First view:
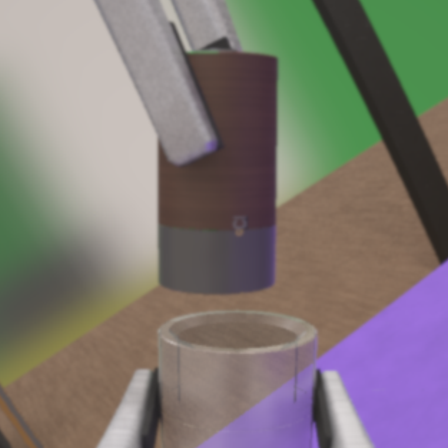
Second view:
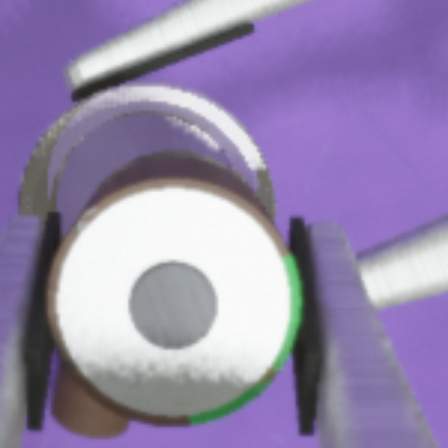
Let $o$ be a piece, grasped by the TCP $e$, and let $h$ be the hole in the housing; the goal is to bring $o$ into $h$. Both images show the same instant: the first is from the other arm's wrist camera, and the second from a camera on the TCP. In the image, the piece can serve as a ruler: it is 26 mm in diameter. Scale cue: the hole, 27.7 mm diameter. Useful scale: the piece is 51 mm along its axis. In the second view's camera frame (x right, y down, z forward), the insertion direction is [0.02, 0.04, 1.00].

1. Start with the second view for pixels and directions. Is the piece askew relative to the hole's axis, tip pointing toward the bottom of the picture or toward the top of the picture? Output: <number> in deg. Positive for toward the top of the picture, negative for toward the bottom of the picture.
0.0
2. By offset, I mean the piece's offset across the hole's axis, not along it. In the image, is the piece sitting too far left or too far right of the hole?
Right
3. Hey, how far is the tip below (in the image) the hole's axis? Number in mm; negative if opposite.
3.6
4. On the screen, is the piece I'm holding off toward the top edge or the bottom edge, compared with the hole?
bottom
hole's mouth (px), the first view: (237, 329)
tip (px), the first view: (216, 283)
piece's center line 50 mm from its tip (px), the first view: (217, 56)
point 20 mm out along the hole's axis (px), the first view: (238, 242)
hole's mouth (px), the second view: (146, 212)
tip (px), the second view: (174, 247)
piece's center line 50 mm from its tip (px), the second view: (173, 304)
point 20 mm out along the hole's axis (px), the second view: (143, 227)
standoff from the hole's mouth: 11.2 mm
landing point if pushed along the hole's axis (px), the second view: (174, 238)
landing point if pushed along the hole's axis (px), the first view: (216, 331)
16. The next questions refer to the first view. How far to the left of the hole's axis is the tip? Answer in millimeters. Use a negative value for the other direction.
4.8
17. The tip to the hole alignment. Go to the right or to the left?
right
